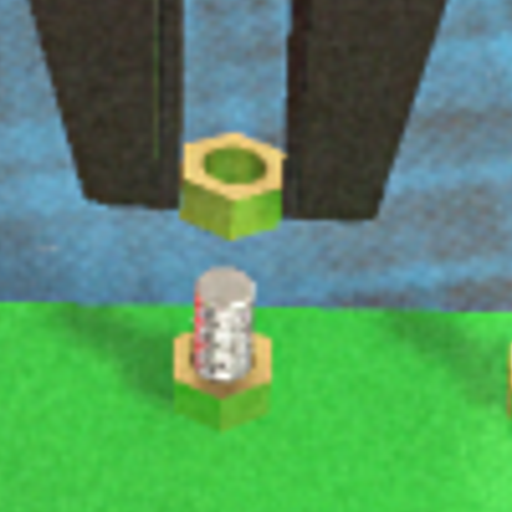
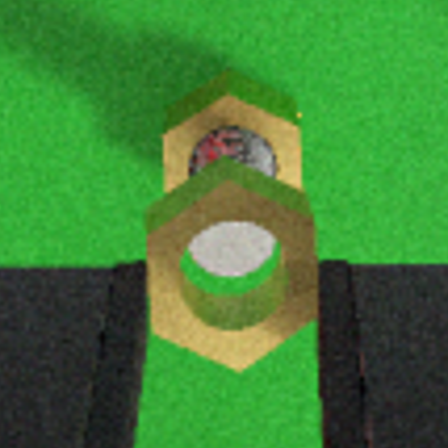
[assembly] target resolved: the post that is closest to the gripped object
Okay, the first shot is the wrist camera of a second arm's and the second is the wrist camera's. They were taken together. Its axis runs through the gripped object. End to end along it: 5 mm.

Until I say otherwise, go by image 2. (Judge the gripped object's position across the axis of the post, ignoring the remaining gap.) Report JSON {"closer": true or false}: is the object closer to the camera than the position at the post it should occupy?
{"closer": true}
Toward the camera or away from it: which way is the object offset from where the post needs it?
Toward
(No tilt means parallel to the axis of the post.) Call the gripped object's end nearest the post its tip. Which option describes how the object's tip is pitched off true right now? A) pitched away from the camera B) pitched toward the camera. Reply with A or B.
A
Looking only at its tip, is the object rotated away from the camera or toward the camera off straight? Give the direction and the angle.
Away from the camera, 8.0°
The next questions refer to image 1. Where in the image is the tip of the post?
[223, 287]
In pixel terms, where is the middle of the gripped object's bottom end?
[229, 208]
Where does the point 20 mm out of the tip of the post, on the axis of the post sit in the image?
[227, 134]
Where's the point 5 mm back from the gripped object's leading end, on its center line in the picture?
[234, 166]
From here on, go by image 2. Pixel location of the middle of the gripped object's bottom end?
[229, 244]
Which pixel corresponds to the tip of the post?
[229, 237]
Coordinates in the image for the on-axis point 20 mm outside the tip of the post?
[221, 421]
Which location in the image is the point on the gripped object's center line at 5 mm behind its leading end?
[233, 275]
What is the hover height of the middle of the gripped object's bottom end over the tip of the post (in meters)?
0.007 m
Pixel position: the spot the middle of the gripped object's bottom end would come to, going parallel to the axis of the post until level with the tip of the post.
[231, 188]
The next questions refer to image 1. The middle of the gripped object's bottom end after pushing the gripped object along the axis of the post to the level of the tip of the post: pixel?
[227, 263]
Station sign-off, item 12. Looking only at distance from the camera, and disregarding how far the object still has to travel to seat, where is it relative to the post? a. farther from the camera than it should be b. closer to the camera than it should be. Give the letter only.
a
